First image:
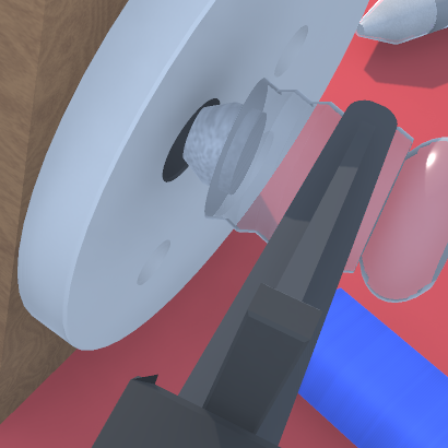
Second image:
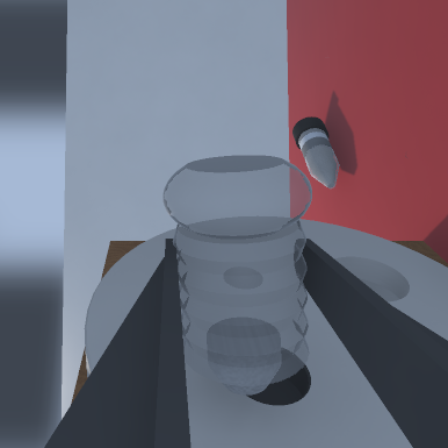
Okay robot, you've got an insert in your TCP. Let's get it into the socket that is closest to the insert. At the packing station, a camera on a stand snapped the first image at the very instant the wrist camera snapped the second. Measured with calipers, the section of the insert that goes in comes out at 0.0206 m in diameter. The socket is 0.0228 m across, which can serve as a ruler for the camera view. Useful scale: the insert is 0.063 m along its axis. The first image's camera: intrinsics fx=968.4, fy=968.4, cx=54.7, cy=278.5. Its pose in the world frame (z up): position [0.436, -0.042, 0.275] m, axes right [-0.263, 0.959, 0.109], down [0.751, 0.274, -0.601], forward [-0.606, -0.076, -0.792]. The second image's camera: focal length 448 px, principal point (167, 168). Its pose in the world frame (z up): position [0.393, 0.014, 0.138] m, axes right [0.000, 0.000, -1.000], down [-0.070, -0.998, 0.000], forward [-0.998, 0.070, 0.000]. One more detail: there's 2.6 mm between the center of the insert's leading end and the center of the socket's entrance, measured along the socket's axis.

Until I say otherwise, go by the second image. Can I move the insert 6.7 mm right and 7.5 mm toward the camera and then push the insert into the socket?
No. That move goes the wrong way. Swing the insert's back end 7° right and 9° toward the camera, pivoting on its tip. Move the insert 6.7 mm right and 7.5 mm away from the camera. Then push it straight in.
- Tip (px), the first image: (195, 133)
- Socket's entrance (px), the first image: (191, 140)
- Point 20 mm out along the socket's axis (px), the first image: (258, 182)
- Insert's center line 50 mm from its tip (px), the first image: (397, 212)
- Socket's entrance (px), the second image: (269, 371)
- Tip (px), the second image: (245, 379)
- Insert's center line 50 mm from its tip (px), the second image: (236, 210)
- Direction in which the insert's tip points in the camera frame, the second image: [0.08, 0.98, 0.17]
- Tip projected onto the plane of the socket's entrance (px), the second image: (244, 386)
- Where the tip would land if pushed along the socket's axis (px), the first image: (186, 127)
